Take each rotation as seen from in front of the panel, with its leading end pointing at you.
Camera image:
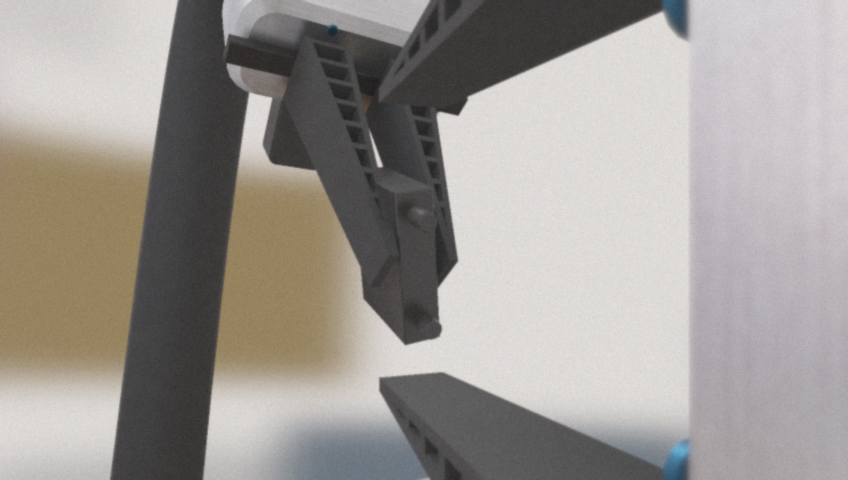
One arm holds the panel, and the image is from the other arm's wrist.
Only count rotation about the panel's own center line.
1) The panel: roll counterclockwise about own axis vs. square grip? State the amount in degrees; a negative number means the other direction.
16
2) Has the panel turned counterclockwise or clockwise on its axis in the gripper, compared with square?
counterclockwise
